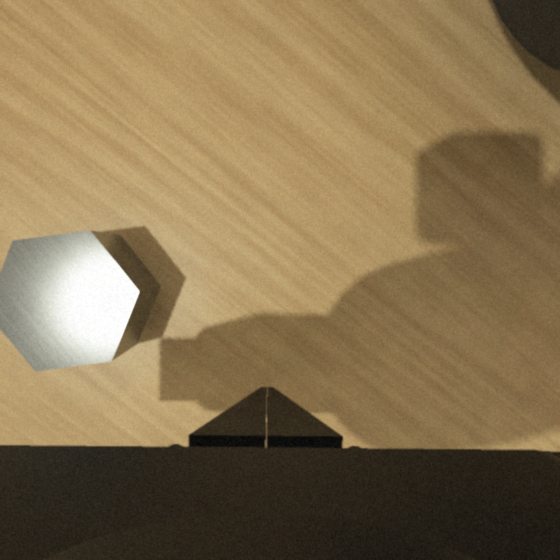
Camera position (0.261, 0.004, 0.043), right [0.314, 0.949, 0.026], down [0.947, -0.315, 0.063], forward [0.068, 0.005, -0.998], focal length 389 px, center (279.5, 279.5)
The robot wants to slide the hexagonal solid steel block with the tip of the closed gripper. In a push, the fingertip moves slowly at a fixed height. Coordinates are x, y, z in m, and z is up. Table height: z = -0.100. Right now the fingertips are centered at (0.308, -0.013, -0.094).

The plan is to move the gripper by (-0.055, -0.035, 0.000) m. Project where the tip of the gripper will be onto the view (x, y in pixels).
(123, 278)

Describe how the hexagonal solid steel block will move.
It slides, and turns counterclockwise by about 30° (seen from above).
